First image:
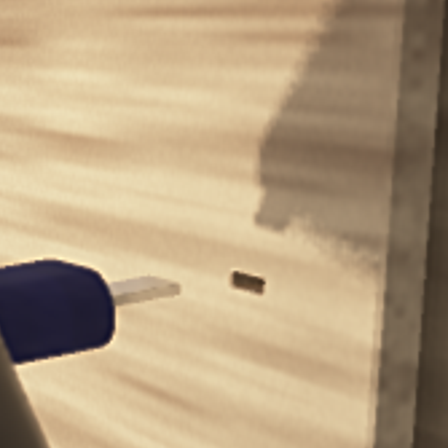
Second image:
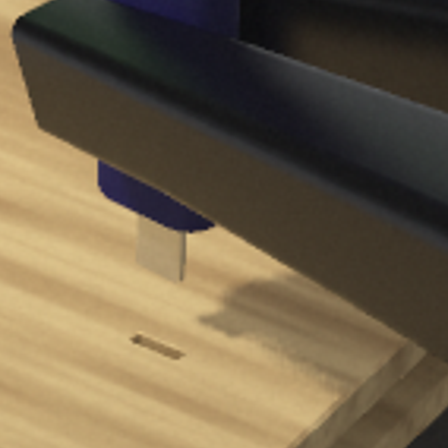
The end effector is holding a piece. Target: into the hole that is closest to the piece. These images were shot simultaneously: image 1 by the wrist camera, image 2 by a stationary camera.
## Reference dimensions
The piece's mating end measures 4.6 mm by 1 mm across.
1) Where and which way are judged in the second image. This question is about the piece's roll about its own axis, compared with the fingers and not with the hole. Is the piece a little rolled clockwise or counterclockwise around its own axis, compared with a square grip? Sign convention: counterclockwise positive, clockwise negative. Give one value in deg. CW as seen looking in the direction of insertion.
17

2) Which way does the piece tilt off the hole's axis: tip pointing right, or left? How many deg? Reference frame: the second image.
0 degrees

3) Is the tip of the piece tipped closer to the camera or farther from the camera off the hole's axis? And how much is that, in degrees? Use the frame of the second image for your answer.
farther, 9 degrees
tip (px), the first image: (165, 284)
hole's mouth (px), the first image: (246, 282)
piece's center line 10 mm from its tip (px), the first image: (64, 304)
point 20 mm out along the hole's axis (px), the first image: (36, 286)
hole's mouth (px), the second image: (157, 345)
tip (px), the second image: (160, 270)
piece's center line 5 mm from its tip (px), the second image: (161, 228)
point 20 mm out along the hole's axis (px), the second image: (164, 152)
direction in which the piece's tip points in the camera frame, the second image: [-0.01, 0.74, 0.67]
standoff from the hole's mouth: 0.0080 m
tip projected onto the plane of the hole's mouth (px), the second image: (157, 346)
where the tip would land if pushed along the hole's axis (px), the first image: (246, 282)

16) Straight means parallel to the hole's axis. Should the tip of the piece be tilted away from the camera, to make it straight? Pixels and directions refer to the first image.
No

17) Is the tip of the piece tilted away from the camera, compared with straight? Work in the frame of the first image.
Yes
